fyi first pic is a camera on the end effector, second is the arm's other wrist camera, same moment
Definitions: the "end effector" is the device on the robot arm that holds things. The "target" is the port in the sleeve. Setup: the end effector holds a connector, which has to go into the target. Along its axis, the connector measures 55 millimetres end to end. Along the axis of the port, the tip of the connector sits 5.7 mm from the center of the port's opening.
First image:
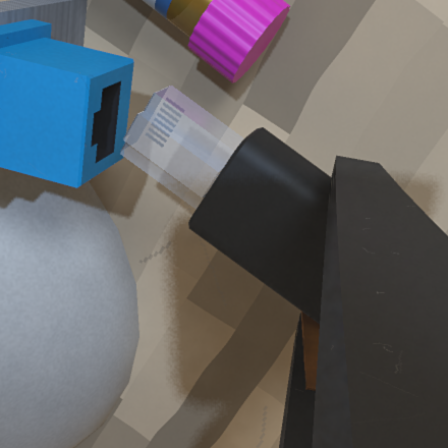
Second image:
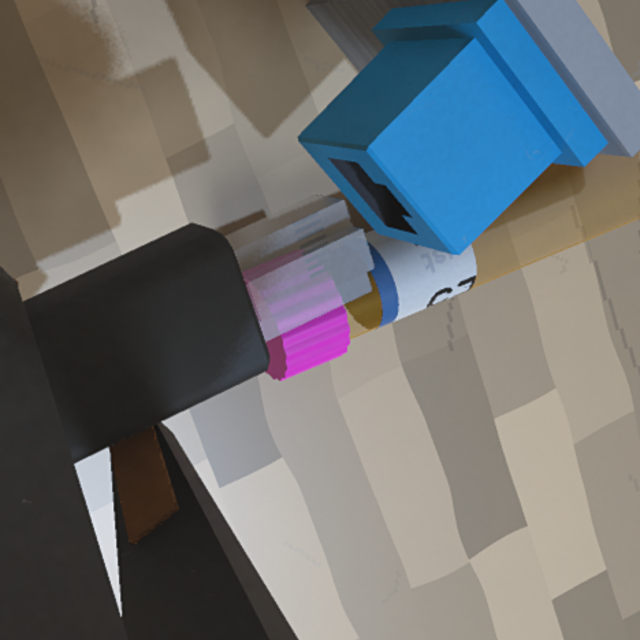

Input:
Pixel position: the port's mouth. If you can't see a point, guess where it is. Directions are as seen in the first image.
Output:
(108, 121)
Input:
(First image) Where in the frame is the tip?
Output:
(144, 118)
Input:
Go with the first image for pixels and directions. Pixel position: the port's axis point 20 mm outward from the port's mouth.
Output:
(229, 153)
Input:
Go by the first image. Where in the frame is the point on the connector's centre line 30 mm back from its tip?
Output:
(301, 233)
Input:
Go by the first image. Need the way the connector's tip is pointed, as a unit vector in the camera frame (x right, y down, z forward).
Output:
[-0.81, -0.59, 0.00]
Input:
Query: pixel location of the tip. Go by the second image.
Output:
(344, 241)
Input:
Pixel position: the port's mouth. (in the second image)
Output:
(372, 195)
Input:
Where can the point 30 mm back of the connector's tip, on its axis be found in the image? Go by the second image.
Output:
(117, 348)
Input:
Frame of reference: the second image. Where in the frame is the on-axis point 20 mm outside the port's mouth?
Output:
(250, 319)
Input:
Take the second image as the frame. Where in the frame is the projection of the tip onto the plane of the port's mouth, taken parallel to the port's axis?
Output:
(379, 206)
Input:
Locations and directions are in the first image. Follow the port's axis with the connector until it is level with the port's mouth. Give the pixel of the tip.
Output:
(110, 109)
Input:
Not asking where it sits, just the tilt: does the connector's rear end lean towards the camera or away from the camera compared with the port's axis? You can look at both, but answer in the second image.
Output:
towards
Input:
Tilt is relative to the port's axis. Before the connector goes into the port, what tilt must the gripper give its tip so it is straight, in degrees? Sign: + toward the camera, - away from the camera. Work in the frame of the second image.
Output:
+12°
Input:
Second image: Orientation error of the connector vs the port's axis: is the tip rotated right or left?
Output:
right
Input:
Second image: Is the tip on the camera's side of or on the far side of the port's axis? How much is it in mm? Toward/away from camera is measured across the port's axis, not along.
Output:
far side, 1.3 mm
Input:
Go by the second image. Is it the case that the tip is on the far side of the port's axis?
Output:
yes
